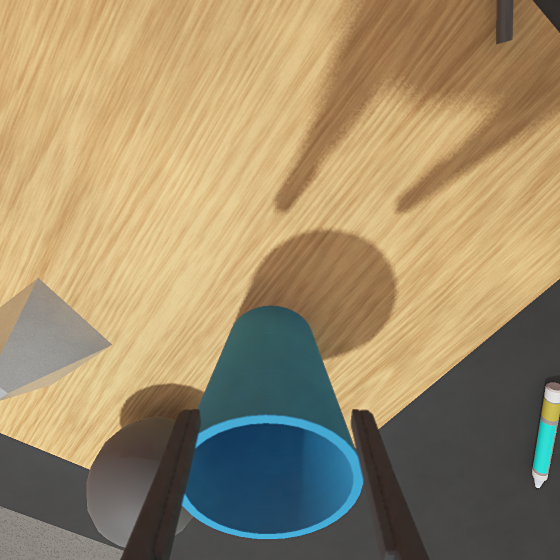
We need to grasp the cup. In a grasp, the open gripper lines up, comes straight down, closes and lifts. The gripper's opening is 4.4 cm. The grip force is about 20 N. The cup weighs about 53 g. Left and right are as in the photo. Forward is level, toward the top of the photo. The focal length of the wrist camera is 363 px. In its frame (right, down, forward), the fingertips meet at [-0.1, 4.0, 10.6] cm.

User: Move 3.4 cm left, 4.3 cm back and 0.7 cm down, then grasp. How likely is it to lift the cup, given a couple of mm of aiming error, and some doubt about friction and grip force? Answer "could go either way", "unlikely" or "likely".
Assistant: could go either way

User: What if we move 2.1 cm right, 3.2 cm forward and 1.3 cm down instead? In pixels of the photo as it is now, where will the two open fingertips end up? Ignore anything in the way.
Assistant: [273, 298] and [426, 299]

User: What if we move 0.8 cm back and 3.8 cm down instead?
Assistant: [220, 356] and [331, 356]

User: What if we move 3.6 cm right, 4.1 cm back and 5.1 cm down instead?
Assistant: [306, 393] and [400, 393]
